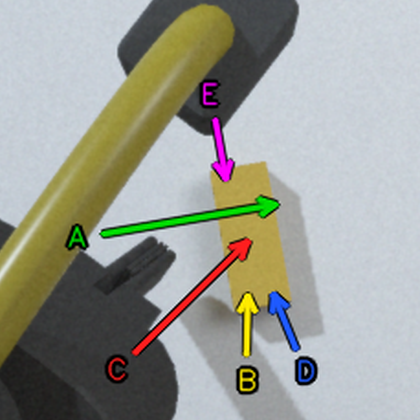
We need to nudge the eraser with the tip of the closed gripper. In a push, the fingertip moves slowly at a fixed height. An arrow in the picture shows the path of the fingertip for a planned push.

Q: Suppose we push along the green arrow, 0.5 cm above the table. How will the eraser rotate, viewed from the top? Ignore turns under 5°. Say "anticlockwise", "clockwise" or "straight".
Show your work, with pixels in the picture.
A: The push goes from (103, 234) to (275, 204).
In the picture, it goes mostly right.
The center of mass is at (249, 236).
The push's line passes above the center of mass.
Pushing right, above the center of mass, turns it clockwise.
Answer: clockwise
